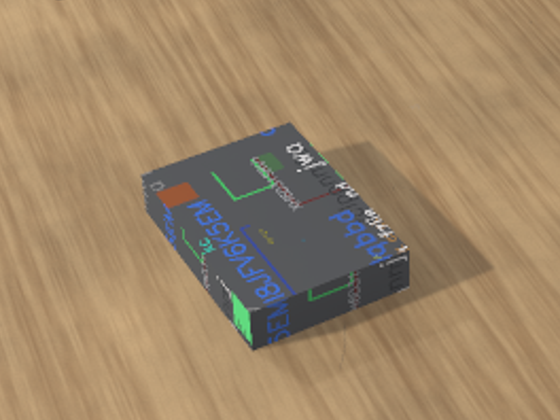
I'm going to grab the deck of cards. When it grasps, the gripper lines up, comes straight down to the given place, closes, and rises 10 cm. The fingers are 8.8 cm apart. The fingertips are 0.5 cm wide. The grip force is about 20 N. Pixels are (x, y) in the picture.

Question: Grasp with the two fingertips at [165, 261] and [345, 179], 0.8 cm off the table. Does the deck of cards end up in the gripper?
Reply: Yes.
